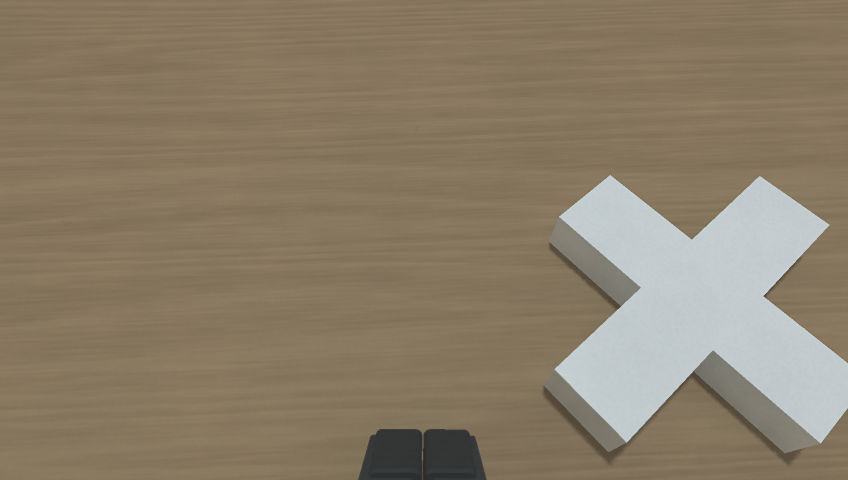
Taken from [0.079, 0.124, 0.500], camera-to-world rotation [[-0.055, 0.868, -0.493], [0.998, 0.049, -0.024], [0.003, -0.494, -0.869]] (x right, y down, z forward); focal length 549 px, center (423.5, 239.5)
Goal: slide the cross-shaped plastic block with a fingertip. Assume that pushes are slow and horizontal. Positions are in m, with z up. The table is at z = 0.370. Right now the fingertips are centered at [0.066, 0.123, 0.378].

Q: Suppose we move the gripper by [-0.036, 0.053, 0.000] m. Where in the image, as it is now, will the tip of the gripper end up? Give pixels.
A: [654, 329]

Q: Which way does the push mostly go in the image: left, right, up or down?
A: right

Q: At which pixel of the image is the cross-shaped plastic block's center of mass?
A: [690, 302]

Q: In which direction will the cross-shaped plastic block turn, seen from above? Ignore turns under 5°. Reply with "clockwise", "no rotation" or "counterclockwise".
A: no rotation
